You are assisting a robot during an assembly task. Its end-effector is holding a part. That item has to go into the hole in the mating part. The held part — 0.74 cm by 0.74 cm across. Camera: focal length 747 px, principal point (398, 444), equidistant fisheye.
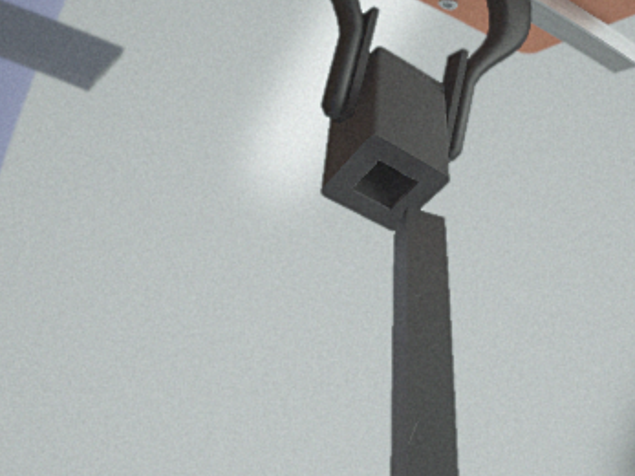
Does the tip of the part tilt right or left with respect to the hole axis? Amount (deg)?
0°

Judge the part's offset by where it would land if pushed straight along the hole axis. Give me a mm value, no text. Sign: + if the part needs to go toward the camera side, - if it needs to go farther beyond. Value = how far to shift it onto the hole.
5.0

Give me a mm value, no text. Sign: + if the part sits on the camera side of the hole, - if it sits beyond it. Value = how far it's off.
-5.0

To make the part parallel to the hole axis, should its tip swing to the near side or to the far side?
near side

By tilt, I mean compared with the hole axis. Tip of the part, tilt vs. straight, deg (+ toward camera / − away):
-5°

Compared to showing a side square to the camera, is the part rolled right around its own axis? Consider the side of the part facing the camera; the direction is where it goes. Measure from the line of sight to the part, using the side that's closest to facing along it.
yes

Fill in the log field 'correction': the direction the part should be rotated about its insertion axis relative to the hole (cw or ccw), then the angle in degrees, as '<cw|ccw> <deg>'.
cw 17

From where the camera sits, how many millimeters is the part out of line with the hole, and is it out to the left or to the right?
6.4 mm, to the right

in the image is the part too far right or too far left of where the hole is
too far right

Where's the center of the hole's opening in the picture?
(384, 186)

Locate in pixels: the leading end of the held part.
(419, 225)

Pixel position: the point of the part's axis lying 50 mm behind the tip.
(423, 456)

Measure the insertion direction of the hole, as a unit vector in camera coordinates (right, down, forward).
[0.01, -0.88, 0.48]

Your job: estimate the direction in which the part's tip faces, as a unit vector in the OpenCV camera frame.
[0.00, -0.83, 0.55]

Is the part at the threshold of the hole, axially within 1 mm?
no

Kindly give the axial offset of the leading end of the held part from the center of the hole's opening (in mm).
5.2 mm

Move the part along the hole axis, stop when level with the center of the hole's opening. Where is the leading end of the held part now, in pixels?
(418, 206)
